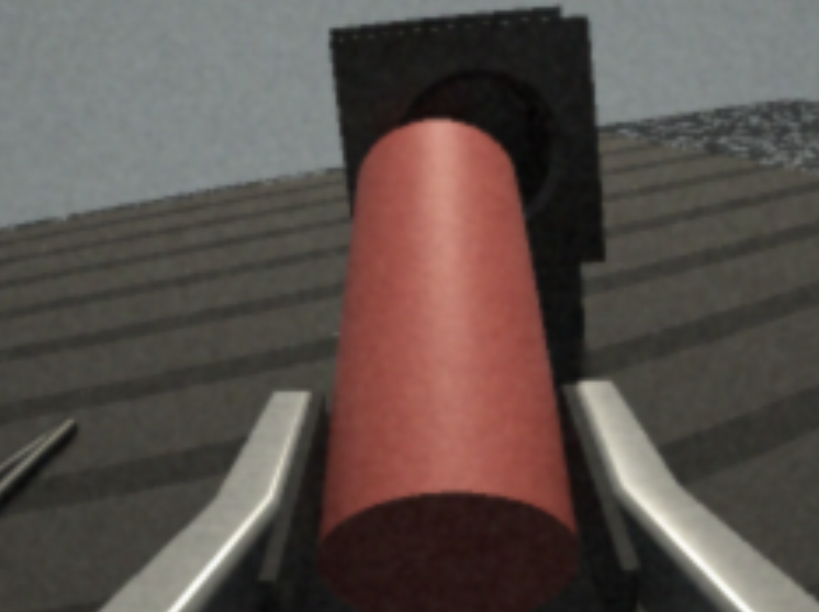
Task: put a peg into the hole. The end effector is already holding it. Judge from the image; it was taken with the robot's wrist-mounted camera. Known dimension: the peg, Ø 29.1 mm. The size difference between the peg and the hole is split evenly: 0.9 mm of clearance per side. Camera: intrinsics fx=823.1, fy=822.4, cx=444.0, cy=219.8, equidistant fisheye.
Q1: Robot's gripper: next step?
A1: Tilt the peg's tail end 20.9° up in the image, pivoting on its tip. Shift the peg 9.7 mm right and 3.9 mm up in the image. Then slide it straight in.
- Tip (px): (436, 191)
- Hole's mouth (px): (479, 154)
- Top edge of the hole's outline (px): (479, 79)
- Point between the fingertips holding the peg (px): (444, 424)
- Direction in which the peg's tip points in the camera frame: [-0.02, -0.56, 0.83]
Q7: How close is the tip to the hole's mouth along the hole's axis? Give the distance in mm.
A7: Unclear when looking along the axis: about 14 to 32 mm. A side view would help.
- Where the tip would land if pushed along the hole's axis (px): (432, 173)
